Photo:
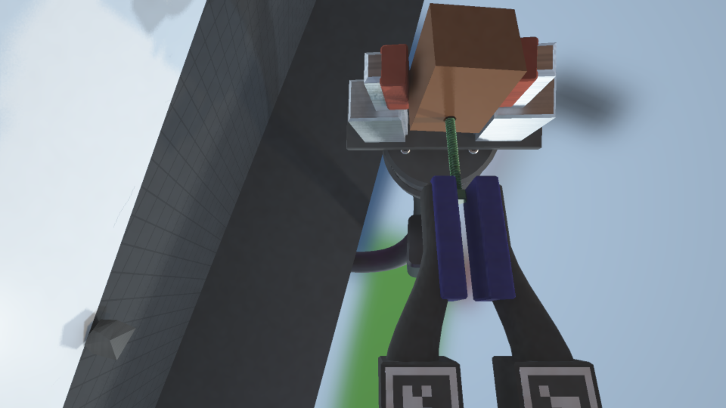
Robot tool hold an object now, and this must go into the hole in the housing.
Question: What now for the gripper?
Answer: It's lined up and straight, so push it straight in.
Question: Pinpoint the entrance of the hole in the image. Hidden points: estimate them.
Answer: (449, 119)
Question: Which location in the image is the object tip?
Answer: (449, 120)
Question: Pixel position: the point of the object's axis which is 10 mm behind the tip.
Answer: (452, 149)
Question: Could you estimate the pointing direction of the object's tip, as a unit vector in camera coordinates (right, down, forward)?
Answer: [0.00, -0.94, 0.33]
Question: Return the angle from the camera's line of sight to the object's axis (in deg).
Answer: 58
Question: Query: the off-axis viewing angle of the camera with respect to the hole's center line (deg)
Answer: 58
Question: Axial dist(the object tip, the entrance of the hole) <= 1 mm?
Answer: yes
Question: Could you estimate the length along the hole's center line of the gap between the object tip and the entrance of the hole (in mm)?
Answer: 0.1
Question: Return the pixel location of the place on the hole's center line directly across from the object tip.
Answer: (449, 120)
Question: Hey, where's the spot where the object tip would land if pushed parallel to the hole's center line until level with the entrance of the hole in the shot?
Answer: (449, 119)
